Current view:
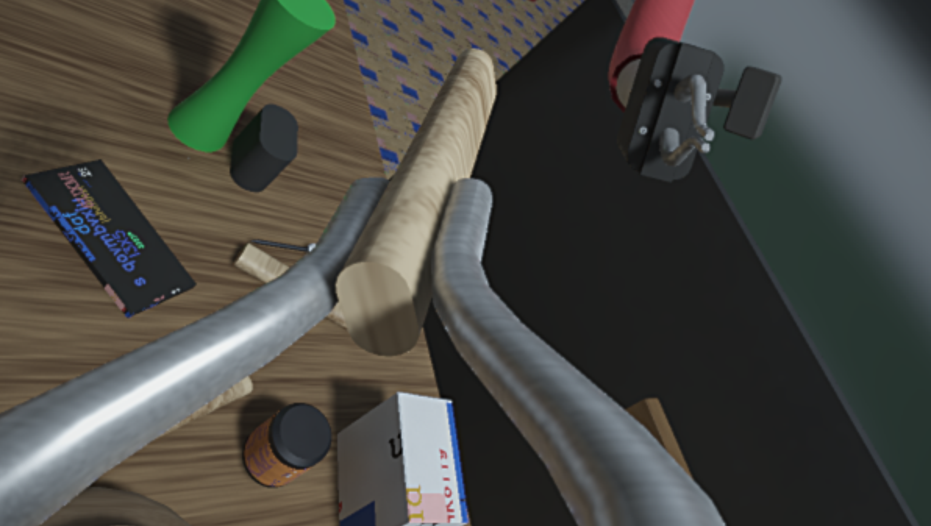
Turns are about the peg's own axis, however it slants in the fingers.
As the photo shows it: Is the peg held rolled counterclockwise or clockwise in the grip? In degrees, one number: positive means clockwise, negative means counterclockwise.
-5
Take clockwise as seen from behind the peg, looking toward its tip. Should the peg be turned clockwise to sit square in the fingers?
Yes
